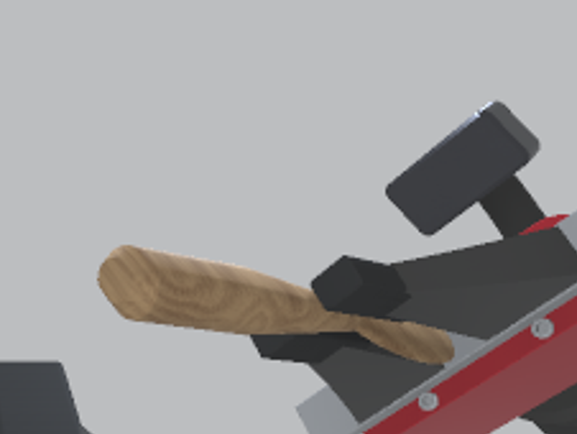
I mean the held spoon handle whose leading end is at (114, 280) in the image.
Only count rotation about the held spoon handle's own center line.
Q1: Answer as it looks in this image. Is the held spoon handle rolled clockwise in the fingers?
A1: No

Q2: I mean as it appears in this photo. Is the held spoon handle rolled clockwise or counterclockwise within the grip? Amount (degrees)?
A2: Counterclockwise, 13°
